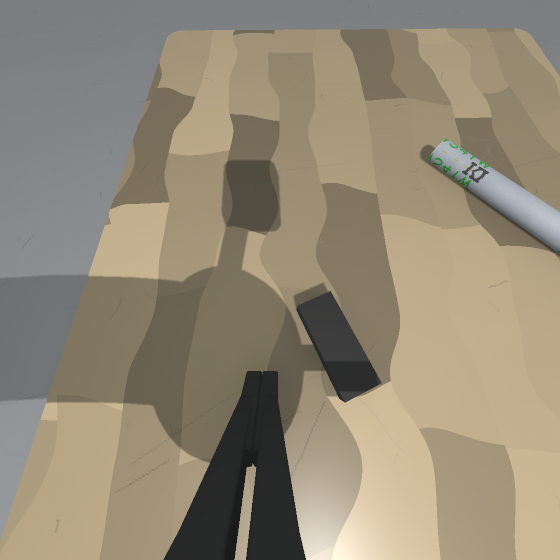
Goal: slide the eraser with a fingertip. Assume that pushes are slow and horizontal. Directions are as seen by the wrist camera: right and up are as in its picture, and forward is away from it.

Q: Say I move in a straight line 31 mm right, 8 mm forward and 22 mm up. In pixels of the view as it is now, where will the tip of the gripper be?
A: (320, 332)

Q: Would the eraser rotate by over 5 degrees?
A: Yes

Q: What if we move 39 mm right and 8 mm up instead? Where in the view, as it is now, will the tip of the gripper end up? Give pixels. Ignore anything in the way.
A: (338, 362)
